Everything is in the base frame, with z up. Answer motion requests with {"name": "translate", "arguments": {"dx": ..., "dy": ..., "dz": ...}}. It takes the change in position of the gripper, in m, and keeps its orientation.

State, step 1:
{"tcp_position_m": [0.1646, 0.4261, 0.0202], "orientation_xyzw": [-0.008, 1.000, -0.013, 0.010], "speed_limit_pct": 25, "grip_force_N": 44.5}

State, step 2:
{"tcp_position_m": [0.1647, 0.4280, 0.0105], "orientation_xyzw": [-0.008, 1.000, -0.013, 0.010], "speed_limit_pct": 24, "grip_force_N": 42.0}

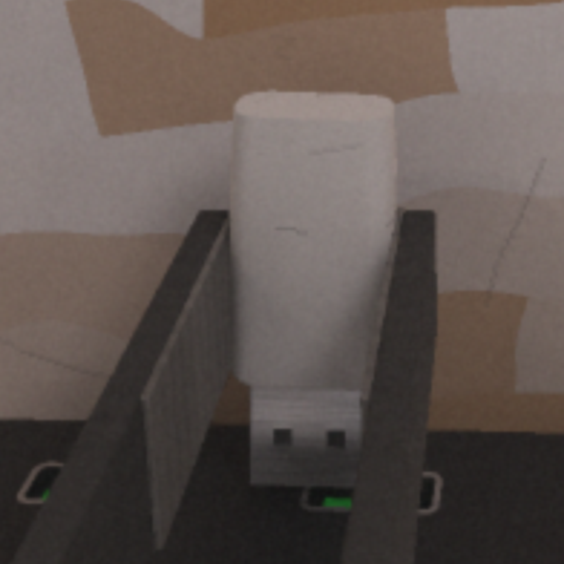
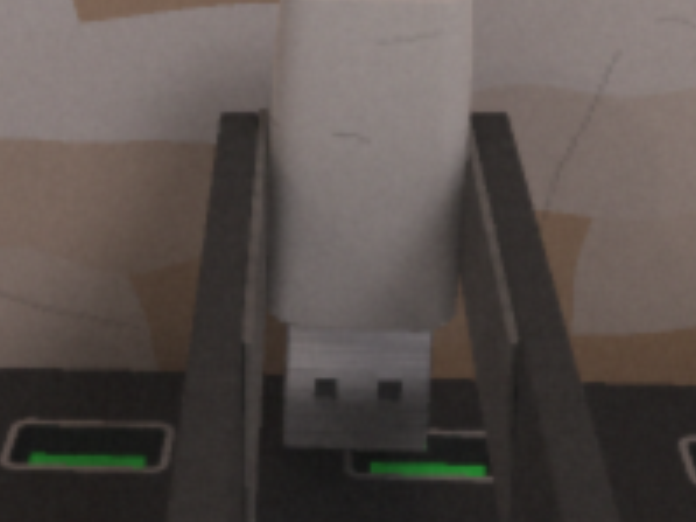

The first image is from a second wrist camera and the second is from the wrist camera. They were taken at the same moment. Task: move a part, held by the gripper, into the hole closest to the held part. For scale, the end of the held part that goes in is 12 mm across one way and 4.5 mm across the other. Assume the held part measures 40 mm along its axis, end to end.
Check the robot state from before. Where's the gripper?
[0.1647, 0.4280, 0.0105]

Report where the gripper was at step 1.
[0.1646, 0.4261, 0.0202]
